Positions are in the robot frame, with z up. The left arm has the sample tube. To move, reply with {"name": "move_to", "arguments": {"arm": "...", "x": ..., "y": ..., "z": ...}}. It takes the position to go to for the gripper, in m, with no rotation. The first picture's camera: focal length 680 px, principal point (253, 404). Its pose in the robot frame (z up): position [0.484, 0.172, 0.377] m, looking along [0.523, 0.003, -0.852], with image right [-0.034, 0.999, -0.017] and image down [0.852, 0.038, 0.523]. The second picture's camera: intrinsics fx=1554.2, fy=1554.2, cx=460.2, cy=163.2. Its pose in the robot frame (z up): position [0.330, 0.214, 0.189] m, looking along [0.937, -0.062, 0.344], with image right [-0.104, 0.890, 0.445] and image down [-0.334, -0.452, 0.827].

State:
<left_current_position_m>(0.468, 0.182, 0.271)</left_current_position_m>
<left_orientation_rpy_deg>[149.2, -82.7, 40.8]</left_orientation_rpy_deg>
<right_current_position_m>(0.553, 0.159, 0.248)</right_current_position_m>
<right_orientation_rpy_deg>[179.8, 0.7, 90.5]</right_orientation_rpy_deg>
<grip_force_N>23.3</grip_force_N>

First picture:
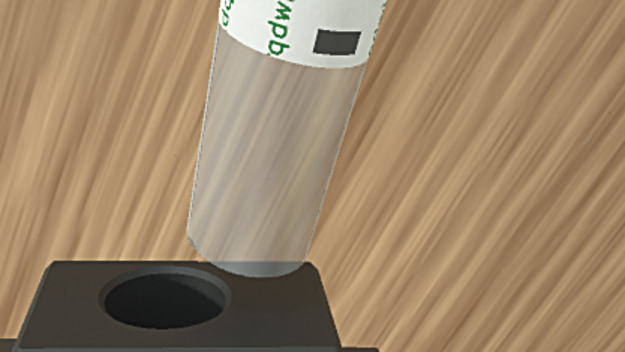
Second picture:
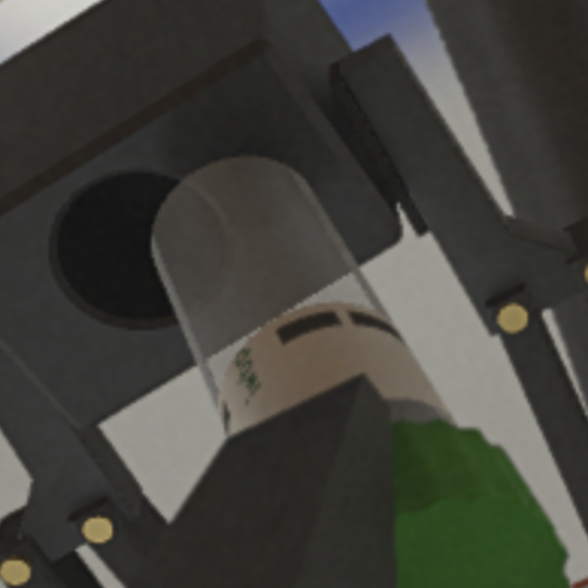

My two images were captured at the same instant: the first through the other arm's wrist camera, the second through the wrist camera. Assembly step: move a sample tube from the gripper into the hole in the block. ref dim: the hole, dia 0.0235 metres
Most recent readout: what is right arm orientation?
[179.8, 0.7, 90.5]
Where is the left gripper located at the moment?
(0.468, 0.182, 0.271)
